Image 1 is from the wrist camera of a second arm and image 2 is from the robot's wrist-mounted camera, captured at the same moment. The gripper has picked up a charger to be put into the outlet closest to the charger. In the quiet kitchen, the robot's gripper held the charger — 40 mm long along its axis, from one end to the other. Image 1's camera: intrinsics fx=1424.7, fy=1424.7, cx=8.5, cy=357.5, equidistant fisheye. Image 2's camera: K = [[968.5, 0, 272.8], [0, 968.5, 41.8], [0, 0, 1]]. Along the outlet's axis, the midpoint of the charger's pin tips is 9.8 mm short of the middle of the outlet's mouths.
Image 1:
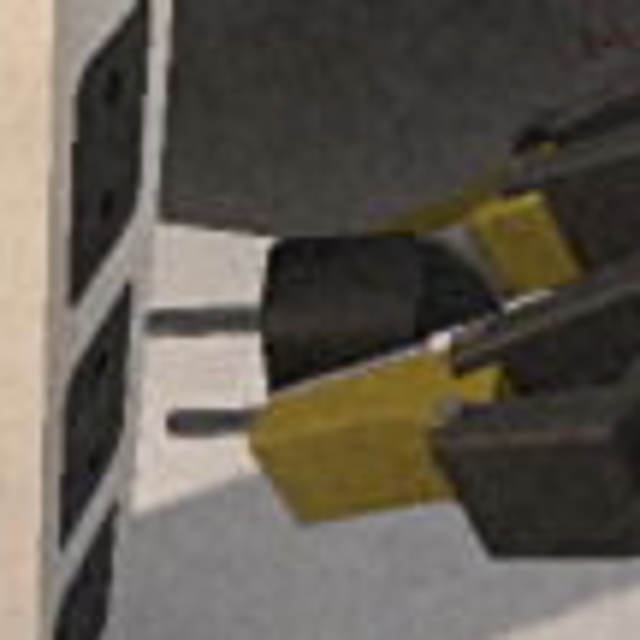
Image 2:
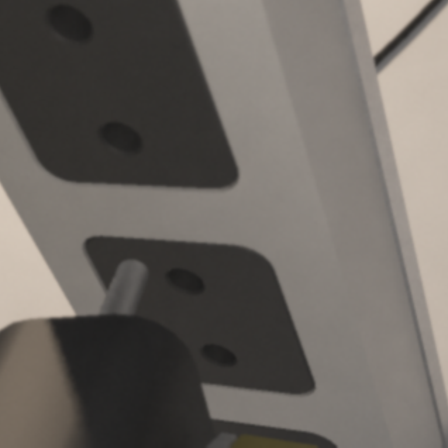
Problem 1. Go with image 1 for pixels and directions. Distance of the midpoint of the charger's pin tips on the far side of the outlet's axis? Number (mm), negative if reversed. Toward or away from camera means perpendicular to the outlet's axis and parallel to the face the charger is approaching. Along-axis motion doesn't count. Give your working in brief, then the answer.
Image 1: leading end at [158, 375], outlet at [96, 417]
Image 2: leading end at [150, 324], outlet at [202, 320]
Let g be the gap along the axis, d the offset away from image 1's camera, and s the offset downward in image 1
s ≈ -8.7 mm
In image 1 it looks 7.4 mm out along the axis: 0.97 g + 0.23 d = 7.4
In image 2 it looks -6.6 mm across the axis (right is positive): 0.97 d - 0.25 s = -6.6
Solving: g = 9.8 mm, d = -9.0 mm
Answer: -9.0

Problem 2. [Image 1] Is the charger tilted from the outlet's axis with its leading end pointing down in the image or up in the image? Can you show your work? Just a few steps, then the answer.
Leading end at [158, 375]
20 mm back along its center line: [291, 369]
If it were straight, that would be at [286, 410]
The difference has a component of 40.4 px up in the image
At about 6.8 px/mm, that's 40.4 / 6.8 = 5.9 mm
Its back end leans asin(5.9 / 20) = 17° that way, so its leading end points down in the image
Answer: down
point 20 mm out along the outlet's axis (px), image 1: [217, 451]
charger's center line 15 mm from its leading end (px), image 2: [121, 406]
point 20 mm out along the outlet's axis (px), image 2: [157, 441]
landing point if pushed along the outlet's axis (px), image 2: [173, 268]
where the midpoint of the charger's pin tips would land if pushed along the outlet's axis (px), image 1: [97, 359]
